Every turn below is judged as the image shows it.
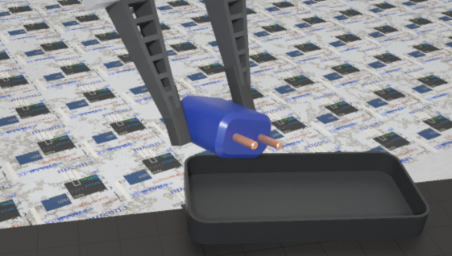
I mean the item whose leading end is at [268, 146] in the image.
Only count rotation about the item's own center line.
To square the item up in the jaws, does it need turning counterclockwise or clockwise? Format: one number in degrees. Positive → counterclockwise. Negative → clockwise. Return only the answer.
+20
